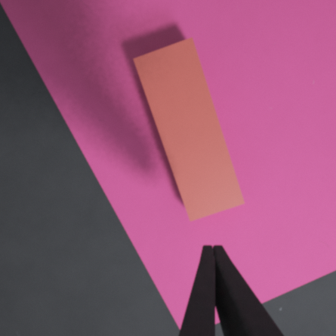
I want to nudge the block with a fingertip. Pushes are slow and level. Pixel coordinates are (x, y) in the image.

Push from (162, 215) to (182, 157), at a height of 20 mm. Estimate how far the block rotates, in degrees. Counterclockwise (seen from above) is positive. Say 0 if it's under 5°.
10
